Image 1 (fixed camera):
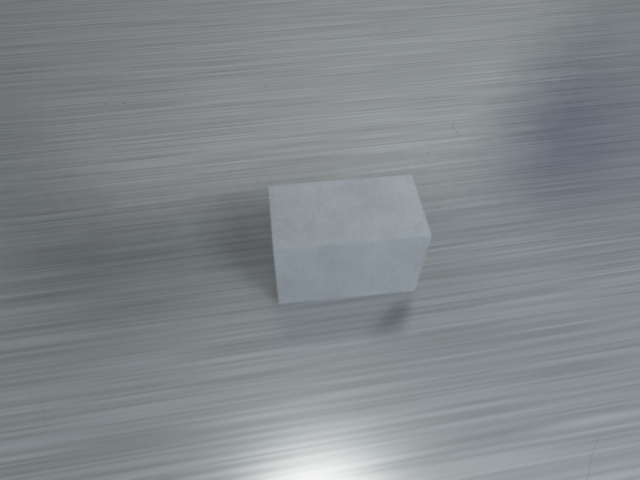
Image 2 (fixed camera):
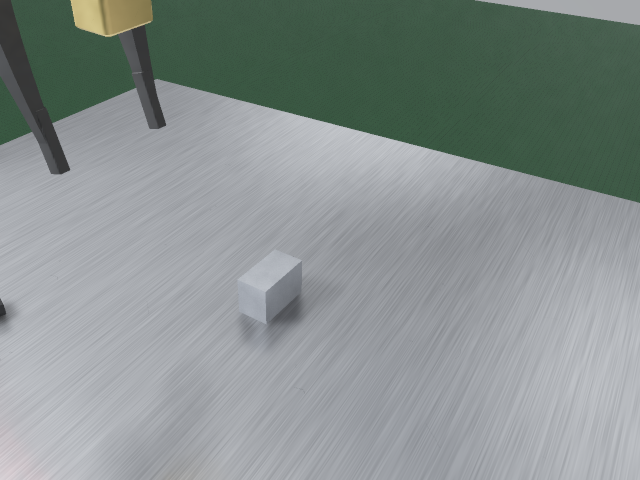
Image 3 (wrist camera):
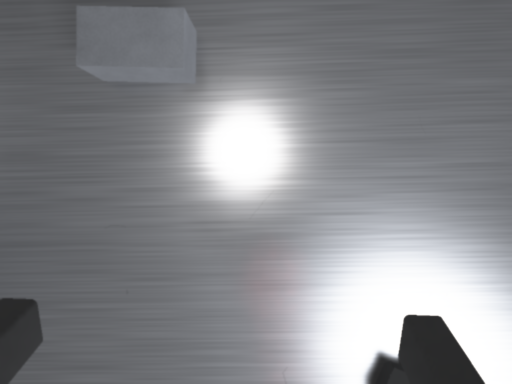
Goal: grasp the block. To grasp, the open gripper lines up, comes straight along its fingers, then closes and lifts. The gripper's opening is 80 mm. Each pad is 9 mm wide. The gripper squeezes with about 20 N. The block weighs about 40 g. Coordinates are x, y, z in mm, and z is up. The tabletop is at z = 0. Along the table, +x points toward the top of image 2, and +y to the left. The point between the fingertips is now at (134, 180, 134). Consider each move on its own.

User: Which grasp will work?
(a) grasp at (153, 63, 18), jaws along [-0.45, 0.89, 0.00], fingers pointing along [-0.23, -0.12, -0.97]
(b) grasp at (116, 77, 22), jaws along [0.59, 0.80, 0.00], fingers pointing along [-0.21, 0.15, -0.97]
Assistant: (b)
